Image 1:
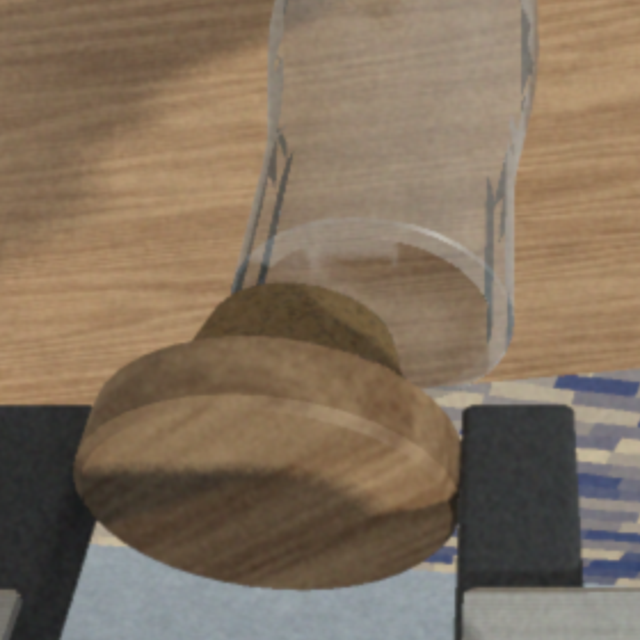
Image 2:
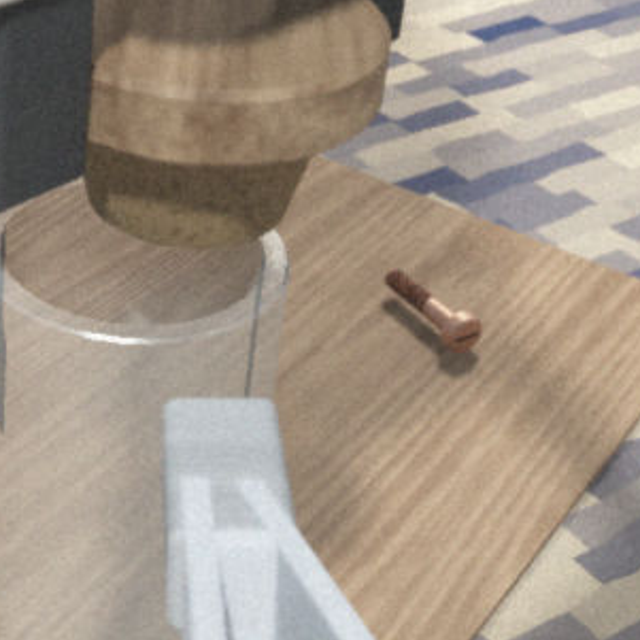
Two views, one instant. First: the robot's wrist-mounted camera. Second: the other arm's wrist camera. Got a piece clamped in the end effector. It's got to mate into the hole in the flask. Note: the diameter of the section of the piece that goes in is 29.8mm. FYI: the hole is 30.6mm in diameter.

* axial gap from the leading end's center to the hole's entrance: 4 mm
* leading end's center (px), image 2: (186, 195)
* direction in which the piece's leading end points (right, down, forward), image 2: [-0.06, 0.88, 0.47]
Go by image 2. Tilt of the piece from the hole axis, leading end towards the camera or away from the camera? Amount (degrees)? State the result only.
0 degrees
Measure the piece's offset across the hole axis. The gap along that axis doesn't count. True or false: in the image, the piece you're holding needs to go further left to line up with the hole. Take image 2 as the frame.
True
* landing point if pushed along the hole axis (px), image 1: (306, 323)
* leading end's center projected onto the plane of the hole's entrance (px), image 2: (184, 222)
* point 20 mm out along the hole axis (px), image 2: (144, 93)
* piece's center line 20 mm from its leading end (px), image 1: (277, 481)
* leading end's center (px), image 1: (302, 345)
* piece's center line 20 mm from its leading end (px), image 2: (200, 41)
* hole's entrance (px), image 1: (374, 323)
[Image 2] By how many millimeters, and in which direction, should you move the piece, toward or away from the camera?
7 mm toward the camera
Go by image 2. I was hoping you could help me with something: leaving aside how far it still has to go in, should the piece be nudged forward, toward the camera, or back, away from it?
forward
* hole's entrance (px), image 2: (132, 247)
